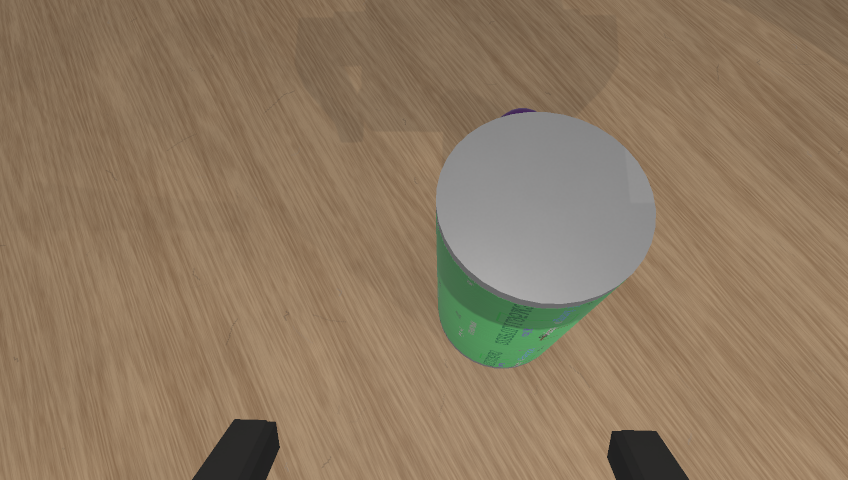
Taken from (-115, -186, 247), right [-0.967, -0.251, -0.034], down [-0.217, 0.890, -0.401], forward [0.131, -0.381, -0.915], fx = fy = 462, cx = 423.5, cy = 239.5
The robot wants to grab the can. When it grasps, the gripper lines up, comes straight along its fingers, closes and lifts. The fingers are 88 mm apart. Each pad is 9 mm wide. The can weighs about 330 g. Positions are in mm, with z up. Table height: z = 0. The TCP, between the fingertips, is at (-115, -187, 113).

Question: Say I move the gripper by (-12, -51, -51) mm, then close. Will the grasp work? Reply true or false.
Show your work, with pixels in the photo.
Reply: Open fingertips: (391, 313) and (610, 317)
Their height above the table: 62 mm
Way in: clear.
The fingers overlap it by 21 mm from their tips.
They meet a corner or a slope.
That's too steep for friction to hold.
Answer: false
